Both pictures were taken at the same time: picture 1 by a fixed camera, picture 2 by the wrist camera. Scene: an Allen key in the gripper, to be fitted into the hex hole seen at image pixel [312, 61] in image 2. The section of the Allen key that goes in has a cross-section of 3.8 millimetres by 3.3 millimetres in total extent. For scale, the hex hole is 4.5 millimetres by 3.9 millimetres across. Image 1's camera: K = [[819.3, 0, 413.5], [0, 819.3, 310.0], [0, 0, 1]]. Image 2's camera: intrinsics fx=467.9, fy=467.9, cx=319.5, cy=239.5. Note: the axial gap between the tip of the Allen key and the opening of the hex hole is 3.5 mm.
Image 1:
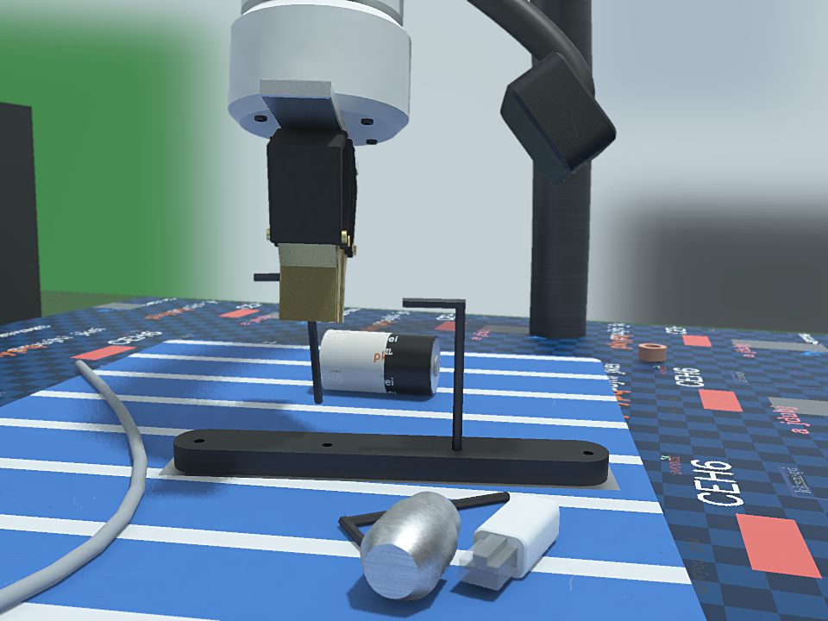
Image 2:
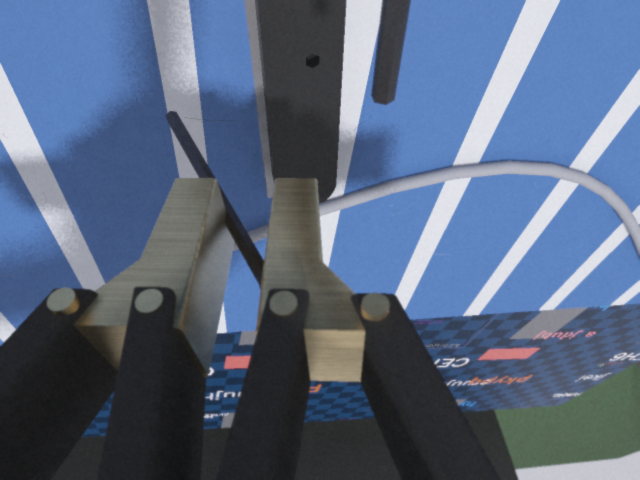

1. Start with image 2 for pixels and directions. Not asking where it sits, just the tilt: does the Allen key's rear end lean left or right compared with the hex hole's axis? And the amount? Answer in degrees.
right, 18 degrees
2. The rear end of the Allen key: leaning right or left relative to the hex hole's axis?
right
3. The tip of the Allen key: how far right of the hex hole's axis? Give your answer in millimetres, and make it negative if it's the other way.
-41
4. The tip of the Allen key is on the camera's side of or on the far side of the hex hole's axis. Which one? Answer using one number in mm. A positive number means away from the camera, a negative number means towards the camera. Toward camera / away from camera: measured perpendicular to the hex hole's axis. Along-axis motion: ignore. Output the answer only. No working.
9
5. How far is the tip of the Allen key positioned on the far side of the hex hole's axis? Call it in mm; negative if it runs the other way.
9
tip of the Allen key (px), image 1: [318, 402]
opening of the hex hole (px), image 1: [327, 444]
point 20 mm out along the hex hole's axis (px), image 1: [326, 396]
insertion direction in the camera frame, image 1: [-0.01, 0.98, 0.21]
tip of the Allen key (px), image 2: [171, 115]
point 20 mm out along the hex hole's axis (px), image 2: [327, 105]
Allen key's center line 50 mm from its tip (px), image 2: [243, 242]
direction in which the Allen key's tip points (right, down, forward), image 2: [-0.49, -0.70, 0.52]
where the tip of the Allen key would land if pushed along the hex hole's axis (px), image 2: [171, 107]
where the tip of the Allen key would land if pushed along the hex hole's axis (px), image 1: [318, 409]
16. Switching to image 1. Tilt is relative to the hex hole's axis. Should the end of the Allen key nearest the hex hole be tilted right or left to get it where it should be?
left
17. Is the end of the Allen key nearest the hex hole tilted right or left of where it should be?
right
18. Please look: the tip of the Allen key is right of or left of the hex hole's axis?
left
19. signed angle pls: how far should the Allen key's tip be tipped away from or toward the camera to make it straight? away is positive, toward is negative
-17°
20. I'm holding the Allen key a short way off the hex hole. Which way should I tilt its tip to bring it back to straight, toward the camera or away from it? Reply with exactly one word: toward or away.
toward
